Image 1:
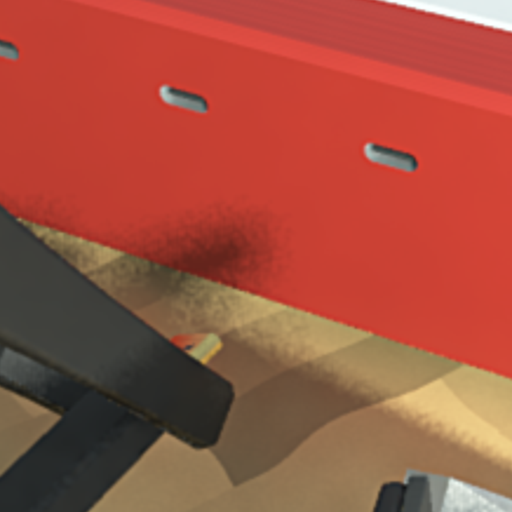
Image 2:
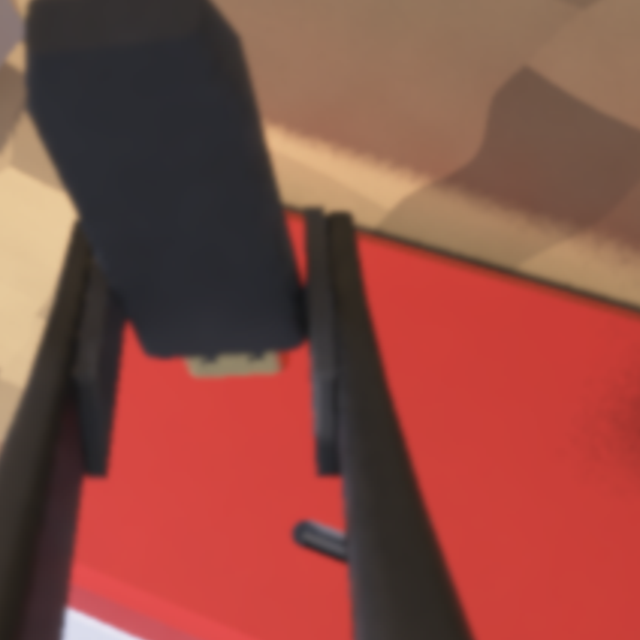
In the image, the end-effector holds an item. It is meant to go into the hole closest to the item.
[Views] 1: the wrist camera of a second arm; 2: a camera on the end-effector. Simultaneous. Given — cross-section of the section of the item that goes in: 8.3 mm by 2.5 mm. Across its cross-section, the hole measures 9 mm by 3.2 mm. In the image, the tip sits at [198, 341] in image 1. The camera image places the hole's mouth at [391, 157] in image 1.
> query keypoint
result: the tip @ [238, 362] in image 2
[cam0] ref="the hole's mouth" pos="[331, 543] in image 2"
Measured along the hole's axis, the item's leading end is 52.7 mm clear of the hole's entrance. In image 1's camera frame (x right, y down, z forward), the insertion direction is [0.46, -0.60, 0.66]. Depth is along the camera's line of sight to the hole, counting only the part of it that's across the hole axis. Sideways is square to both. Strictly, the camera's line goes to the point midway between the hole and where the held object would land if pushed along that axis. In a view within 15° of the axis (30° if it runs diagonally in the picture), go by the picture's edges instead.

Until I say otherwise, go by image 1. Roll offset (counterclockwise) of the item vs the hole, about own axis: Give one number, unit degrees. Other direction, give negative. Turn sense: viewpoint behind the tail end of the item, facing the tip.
24
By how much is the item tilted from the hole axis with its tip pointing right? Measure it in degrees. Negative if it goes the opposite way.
1
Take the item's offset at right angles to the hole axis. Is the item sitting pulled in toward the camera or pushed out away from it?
Pulled in toward the camera, 2.6 mm.
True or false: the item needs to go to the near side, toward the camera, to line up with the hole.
False
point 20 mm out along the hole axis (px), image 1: [325, 226]
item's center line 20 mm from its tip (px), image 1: [102, 435]
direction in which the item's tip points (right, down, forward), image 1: [0.47, -0.59, 0.66]
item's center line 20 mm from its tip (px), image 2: [195, 244]
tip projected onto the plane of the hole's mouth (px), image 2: [319, 568]
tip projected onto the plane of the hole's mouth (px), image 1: [392, 140]
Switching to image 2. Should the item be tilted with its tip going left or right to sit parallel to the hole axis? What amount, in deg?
1° right
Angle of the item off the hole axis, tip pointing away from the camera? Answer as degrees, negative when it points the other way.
1
